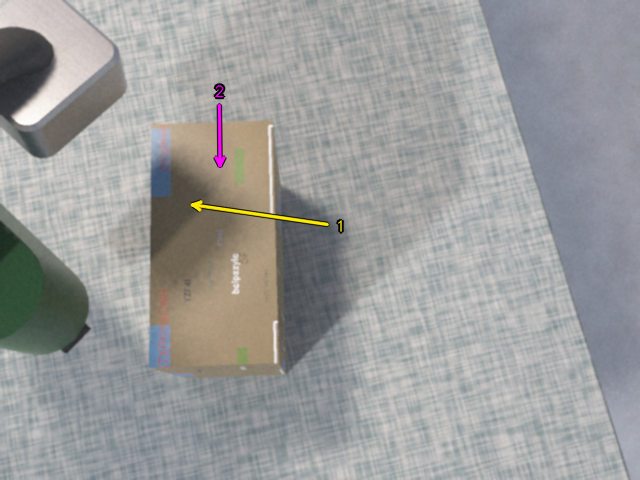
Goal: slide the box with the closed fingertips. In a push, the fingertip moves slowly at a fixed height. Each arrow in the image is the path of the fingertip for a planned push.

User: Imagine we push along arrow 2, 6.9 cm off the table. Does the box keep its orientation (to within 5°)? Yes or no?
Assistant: Yes
